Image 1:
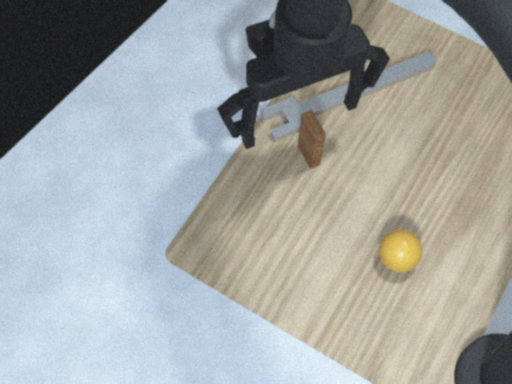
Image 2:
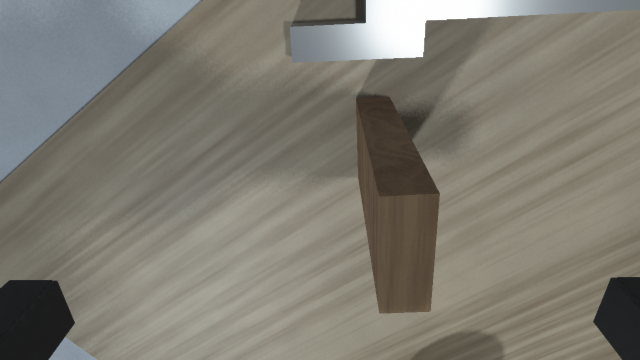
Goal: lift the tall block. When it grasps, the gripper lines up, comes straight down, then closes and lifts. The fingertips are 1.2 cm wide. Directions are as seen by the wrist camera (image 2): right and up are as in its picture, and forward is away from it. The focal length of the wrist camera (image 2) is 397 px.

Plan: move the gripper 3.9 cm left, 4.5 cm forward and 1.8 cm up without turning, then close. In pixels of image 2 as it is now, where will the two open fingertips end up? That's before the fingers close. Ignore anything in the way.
[35, 200] and [374, 197]

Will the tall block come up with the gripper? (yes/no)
no
